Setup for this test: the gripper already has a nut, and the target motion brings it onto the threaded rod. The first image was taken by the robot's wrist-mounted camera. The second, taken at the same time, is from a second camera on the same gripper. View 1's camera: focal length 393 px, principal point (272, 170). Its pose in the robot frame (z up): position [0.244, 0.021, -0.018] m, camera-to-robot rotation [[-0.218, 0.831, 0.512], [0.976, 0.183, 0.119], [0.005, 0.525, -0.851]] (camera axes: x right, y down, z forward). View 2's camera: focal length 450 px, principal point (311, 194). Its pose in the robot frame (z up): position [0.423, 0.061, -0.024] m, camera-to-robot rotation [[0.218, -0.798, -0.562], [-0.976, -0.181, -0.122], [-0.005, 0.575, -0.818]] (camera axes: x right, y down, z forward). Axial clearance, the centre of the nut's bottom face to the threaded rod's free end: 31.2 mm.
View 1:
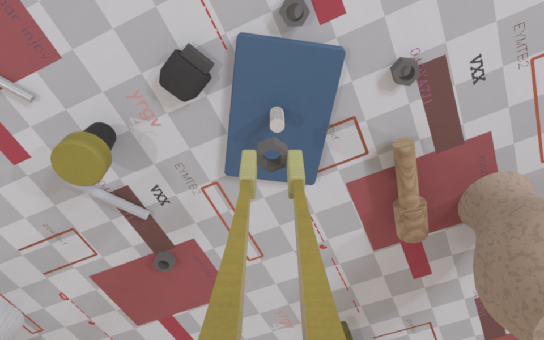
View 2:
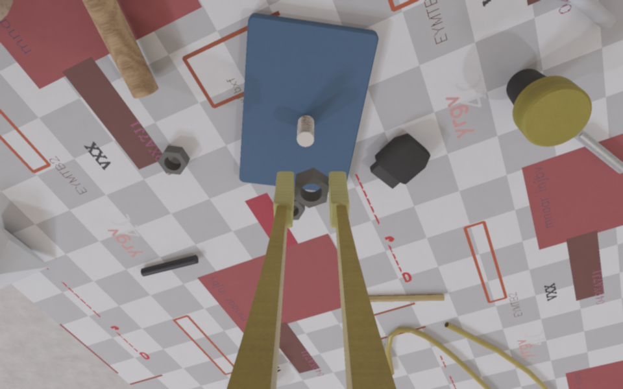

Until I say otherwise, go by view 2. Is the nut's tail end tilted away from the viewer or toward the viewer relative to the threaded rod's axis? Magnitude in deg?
0.0 deg
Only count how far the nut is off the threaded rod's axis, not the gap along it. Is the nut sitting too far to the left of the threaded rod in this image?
No
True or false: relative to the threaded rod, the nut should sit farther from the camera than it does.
False
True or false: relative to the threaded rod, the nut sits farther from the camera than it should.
True
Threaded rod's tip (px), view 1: (277, 126)
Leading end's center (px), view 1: (272, 150)
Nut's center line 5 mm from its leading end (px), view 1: (272, 156)
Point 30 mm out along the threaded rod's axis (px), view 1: (278, 154)
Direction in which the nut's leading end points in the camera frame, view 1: [0.00, -0.53, 0.85]
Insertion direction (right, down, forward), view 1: [0.00, -0.53, 0.85]
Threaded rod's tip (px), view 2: (305, 139)
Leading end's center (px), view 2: (311, 183)
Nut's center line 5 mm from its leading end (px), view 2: (311, 190)
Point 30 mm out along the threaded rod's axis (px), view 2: (304, 175)
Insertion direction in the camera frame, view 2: [0.00, -0.58, 0.82]
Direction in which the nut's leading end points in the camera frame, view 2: [0.00, -0.58, 0.82]
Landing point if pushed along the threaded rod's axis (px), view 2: (311, 144)
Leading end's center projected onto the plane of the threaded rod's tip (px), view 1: (271, 121)
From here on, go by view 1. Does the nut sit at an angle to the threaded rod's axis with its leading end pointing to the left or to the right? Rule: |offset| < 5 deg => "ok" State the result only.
ok
